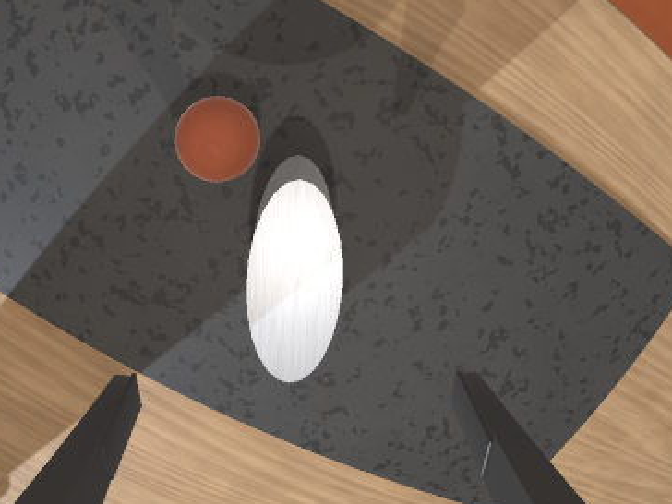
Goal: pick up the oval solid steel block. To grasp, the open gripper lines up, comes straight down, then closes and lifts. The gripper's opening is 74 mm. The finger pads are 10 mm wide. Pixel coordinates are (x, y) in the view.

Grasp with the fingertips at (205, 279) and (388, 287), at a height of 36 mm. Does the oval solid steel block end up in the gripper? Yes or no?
Yes
